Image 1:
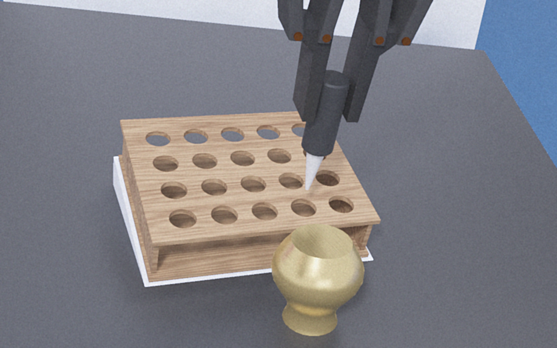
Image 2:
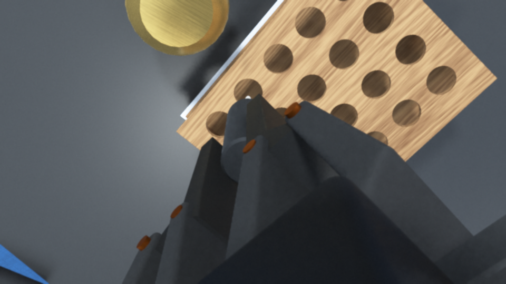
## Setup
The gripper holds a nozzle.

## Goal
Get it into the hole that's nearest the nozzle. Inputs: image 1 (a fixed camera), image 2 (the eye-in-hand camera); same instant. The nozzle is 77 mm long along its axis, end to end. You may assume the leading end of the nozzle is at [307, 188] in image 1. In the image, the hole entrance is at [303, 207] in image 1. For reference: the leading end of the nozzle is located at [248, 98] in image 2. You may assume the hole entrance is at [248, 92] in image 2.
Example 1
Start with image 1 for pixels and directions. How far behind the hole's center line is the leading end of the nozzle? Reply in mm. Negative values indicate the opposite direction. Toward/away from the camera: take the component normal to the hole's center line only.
-0.8
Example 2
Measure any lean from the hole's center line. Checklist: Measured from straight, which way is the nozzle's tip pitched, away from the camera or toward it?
The tip is pitched 3.1° toward the camera.
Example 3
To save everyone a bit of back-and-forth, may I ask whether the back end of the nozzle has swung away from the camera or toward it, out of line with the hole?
Away
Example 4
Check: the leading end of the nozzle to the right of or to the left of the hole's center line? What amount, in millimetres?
left, 0.8 mm
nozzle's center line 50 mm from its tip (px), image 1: [323, 119]
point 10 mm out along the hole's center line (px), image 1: [306, 195]
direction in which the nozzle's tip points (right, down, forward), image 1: [-0.17, 0.79, 0.59]
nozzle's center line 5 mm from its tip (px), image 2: [248, 101]
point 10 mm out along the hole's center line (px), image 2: [247, 97]
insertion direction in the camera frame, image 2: [0.02, -0.35, 0.94]
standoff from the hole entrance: 16.1 mm
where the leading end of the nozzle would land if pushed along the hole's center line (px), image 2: [249, 91]
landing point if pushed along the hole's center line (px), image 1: [302, 208]
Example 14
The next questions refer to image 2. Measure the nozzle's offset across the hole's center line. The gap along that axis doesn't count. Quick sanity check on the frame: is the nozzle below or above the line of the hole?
Above
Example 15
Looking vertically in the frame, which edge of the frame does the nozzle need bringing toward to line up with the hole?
The bottom edge
